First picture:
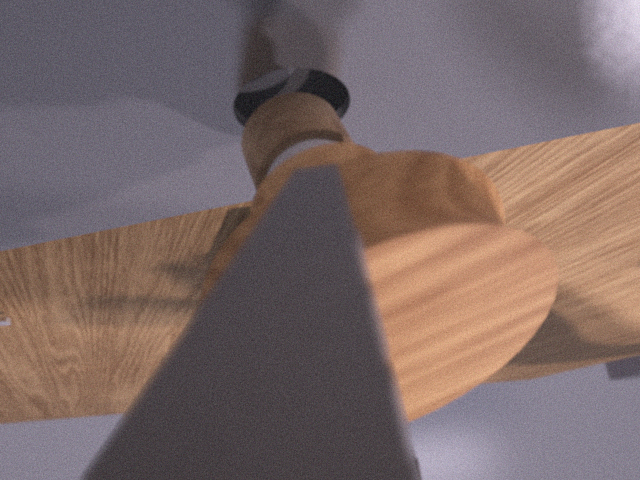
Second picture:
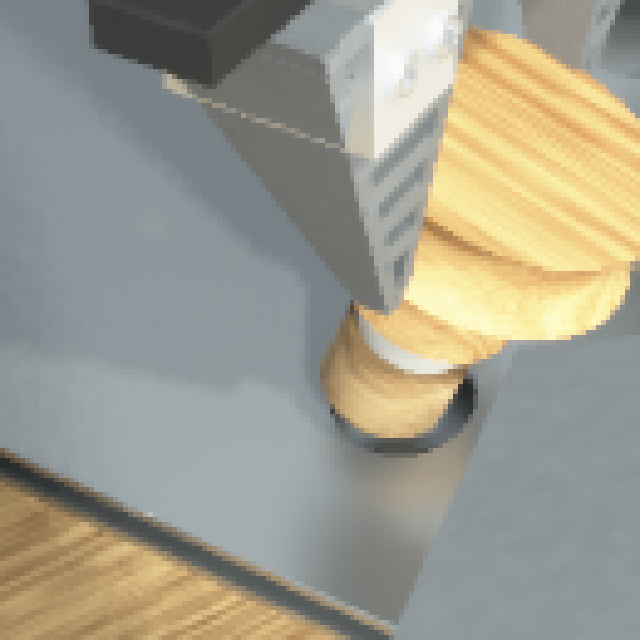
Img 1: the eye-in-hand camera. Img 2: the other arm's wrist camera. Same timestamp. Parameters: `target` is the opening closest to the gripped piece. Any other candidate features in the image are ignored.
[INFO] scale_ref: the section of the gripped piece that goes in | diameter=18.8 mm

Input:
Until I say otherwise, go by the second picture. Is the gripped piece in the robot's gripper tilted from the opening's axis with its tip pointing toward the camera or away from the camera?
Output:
Toward
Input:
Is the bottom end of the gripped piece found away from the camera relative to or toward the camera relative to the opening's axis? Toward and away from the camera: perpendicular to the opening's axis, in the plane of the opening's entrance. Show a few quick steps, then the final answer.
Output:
The second picture: tip at (380, 390), opening at (402, 393)
The first picture: tip at (289, 135), opening at (292, 107)
Let g be the gap along the axis, d the offset away from the second picture's camera, and s the offset to the right in the second picture
s ≈ -3.1 mm
In the second picture it looks 0.7 mm out along the axis: 0.56 g + 0.83 d + 0.01 s = 0.7
In the first picture it looks 5.1 mm out along the axis: 0.81 g - 0.42 d - 0.4 s = 5.1
Solving: g = 3.9 mm, d = -1.7 mm
Answer: Toward
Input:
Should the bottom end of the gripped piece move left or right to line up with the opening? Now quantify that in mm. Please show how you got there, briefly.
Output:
Tip at (380, 390), opening at (402, 393)
Gap along the axis ≈ 3.8 mm
Pushed straight in, it lands at (381, 405)
Its miss has a component of 21.5 px left
Scale that way ≈ 6.94 px/mm
Offset = 21.5 / 6.94 = 3.1 mm
Answer: Right, 3.1 mm
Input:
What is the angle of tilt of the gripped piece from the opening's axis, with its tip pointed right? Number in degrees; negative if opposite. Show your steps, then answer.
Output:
Tip at (380, 390)
30 mm back along its center line: (457, 245)
If it were straight, that would be at (368, 260)
The difference has a component of 90.4 px right
At about 7.6 px/mm, that's 90.4 / 7.6 = 11.9 mm
Its tail end leans asin(11.9 / 30) = 23° that way, so its tip points left
Answer: -23
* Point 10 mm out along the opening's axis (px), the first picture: (297, 154)
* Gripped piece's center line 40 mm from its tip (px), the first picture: (369, 299)
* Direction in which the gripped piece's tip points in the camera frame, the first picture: [-0.31, -0.69, 0.66]
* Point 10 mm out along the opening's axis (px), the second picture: (399, 353)
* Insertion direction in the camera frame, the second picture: [0.01, 0.60, 0.80]
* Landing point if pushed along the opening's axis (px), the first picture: (288, 118)
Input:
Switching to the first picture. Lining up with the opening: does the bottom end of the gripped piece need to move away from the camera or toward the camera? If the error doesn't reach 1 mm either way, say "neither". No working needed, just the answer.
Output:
Toward
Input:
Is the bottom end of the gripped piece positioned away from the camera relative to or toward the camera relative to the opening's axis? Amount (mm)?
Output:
Away, 3.4 mm
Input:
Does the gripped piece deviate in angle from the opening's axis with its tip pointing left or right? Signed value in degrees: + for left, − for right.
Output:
12
